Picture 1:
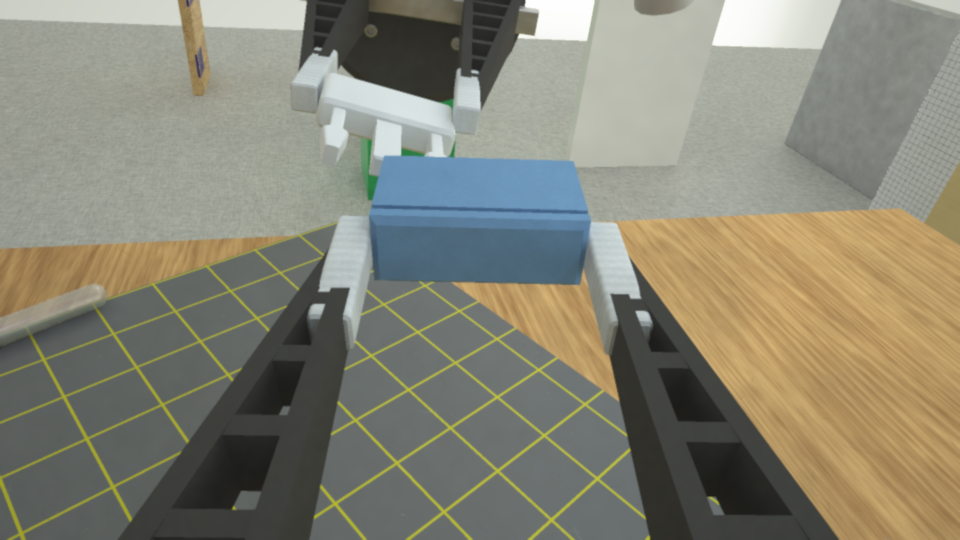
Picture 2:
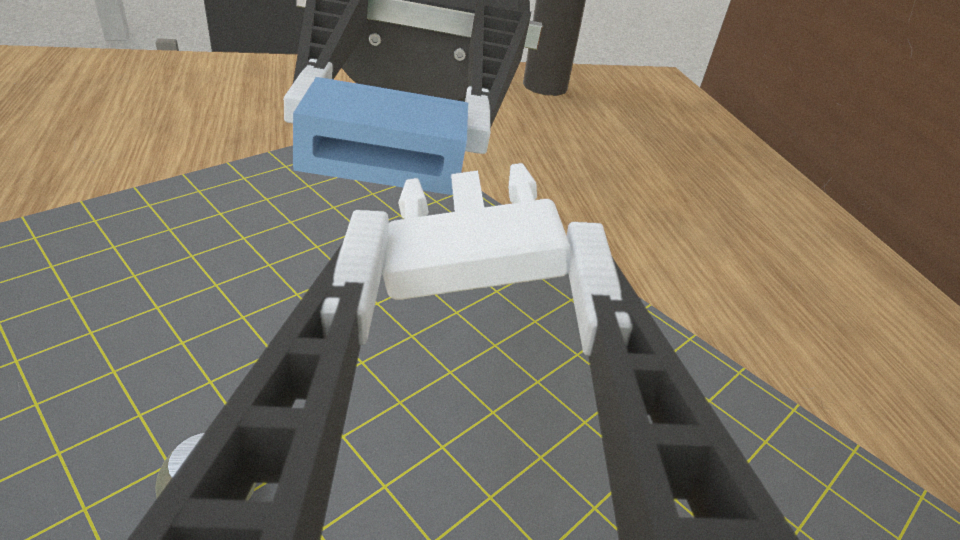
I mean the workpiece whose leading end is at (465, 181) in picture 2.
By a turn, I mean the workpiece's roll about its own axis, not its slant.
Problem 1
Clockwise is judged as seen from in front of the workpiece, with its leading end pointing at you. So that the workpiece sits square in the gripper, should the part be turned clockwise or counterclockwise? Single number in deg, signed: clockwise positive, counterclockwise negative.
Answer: -10
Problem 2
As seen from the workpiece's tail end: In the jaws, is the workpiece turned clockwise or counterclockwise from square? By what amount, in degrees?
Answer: counterclockwise, 10°
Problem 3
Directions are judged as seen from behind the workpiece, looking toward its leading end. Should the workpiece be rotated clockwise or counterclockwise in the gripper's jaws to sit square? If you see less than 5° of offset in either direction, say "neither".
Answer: clockwise
